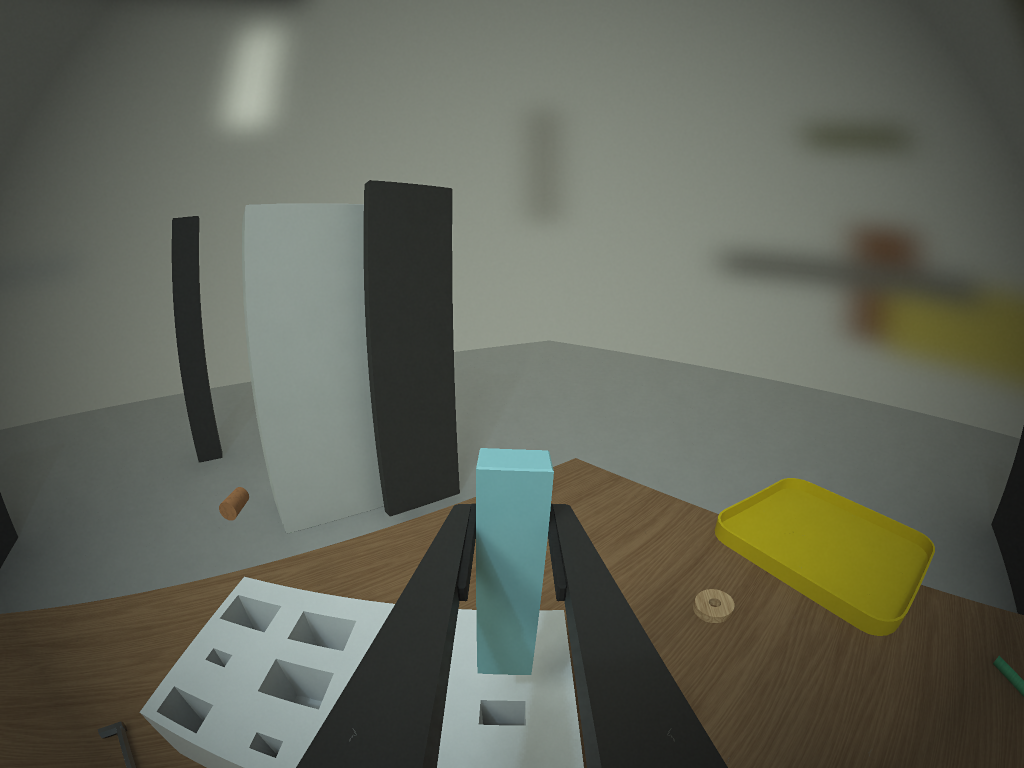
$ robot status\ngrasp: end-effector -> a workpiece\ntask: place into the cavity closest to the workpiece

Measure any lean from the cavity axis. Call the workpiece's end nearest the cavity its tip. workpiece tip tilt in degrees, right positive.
-2

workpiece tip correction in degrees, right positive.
2

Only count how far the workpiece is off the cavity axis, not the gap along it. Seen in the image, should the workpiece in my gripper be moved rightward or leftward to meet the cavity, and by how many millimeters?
Leftward, 1.3 mm

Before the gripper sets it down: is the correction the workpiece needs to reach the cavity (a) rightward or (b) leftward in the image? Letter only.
b

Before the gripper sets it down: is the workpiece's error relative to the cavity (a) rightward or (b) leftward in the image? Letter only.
a

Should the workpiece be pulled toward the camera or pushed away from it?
pushed
